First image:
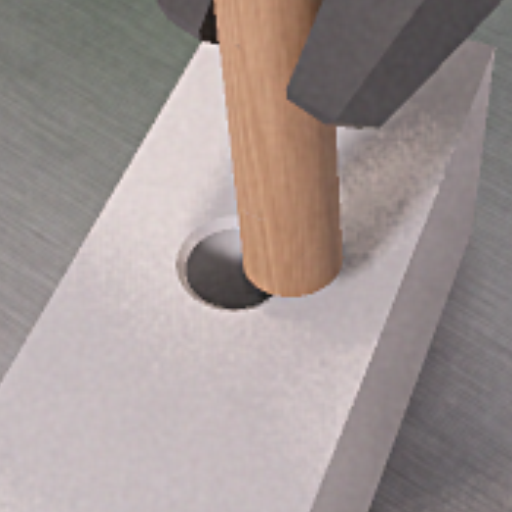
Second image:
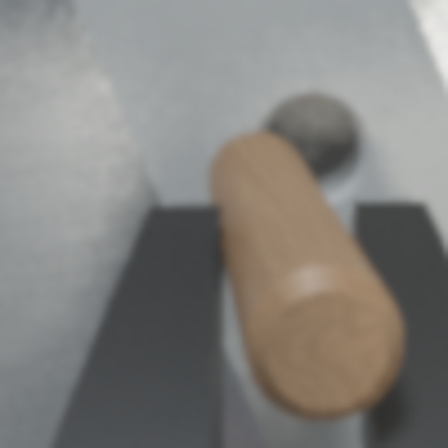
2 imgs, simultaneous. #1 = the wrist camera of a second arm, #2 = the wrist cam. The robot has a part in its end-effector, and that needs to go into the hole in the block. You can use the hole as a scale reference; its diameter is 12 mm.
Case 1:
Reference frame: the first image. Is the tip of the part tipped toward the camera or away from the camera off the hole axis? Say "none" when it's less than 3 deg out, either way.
toward

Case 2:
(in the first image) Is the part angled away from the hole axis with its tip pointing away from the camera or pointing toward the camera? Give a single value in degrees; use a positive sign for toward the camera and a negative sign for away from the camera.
+5.5

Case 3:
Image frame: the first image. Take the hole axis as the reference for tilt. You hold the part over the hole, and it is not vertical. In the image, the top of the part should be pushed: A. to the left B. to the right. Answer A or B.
B

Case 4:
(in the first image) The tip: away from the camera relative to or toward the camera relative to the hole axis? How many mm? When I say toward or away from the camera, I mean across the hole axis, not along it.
2.8 mm toward

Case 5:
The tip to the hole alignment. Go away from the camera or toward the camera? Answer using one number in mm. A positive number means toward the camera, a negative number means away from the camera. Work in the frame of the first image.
-2.8
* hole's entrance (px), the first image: (235, 262)
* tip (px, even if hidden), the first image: (293, 267)
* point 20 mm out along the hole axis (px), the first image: (231, 149)
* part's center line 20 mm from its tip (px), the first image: (283, 140)
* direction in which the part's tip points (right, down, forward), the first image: [0.06, 0.78, 0.62]
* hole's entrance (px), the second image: (312, 150)
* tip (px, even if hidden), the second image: (255, 177)
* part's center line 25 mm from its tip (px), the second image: (277, 231)
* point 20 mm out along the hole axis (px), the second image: (317, 181)
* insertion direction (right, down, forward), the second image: [0.01, -0.04, 1.00]
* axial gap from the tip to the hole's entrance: 2.4 mm
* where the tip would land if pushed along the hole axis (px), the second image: (256, 174)
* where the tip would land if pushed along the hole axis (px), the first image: (293, 280)

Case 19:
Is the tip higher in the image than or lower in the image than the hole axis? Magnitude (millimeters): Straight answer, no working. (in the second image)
2.9 mm lower

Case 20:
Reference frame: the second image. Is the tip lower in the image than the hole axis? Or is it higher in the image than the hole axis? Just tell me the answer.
lower
